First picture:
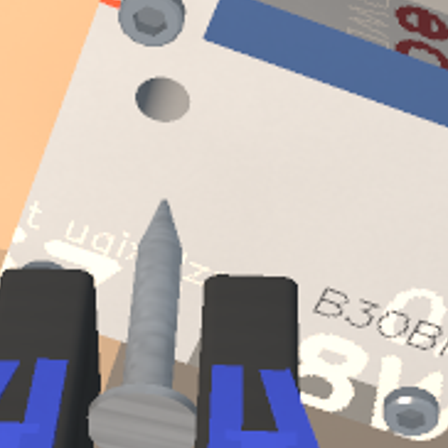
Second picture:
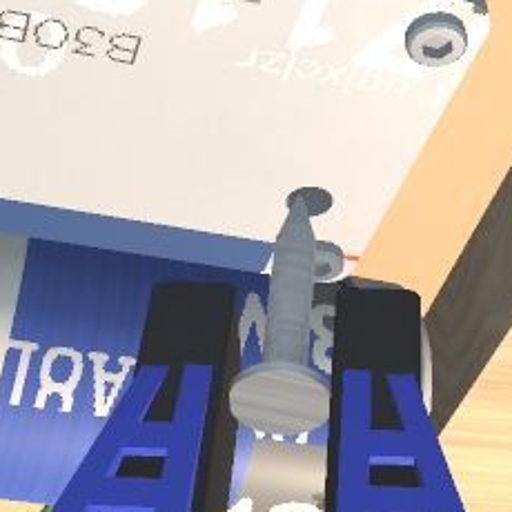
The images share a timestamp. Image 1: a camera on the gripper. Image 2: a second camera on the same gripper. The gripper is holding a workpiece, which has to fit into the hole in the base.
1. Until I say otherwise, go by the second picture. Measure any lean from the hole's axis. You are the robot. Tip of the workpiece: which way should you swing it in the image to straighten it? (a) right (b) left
b
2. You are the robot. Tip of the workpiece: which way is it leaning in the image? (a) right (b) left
a
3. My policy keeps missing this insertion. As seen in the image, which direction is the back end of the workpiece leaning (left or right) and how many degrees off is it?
Left, 5 degrees
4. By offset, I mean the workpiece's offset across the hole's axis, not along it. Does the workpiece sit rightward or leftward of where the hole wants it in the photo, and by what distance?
Leftward, 1 mm
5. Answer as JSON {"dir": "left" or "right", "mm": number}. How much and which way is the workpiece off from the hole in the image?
{"dir": "left", "mm": 1}
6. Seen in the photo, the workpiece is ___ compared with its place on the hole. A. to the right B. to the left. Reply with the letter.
B
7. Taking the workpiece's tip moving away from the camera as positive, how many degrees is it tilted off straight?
6°
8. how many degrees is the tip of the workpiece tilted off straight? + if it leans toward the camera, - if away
-6°
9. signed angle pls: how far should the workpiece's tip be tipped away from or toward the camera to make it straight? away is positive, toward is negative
-6°
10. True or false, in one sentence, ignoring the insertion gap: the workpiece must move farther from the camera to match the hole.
True, it must move farther from the camera.
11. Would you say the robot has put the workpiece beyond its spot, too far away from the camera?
No
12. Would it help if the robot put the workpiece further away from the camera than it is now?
Yes
